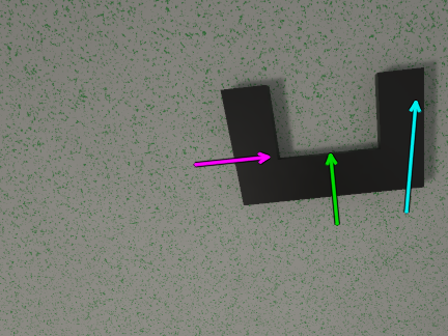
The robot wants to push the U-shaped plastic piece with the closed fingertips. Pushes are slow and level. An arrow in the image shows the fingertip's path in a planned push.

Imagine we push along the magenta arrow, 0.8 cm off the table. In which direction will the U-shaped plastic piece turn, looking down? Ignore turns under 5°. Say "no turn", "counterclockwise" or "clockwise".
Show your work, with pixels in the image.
The push goes from [195, 164] to [268, 157].
In the image, it goes mostly right.
The center of mass is at [328, 151].
The push's line passes through the center of mass.
Pushing right, through the center of mass, slides it with almost no turn.
Answer: no turn
